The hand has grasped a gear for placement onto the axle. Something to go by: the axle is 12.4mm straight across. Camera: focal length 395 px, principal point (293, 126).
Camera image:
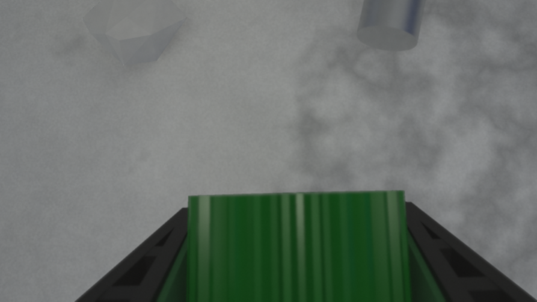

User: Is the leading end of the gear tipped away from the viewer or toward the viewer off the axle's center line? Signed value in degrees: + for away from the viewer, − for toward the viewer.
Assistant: 0
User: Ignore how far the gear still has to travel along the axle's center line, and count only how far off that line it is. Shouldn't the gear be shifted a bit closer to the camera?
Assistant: Yes
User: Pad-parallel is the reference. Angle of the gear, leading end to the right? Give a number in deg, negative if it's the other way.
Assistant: 0
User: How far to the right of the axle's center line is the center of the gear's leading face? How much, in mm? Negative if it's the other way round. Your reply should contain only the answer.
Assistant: -11.1
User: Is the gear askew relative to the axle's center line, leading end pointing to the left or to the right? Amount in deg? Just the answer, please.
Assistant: 15° left
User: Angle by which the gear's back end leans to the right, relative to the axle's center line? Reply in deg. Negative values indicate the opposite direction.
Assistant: 15
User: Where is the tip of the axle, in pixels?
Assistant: (386, 39)
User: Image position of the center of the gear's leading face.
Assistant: (296, 192)
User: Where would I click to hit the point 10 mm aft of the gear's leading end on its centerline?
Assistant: (297, 244)
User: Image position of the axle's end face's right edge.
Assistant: (416, 45)
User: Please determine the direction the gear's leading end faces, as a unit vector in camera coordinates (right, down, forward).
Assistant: [-0.03, -0.99, 0.16]
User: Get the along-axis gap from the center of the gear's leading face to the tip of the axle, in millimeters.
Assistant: 34.4
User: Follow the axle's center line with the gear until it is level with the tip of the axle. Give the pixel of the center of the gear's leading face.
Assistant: (333, 31)
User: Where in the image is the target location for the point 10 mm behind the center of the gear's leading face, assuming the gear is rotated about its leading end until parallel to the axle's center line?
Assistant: (284, 243)
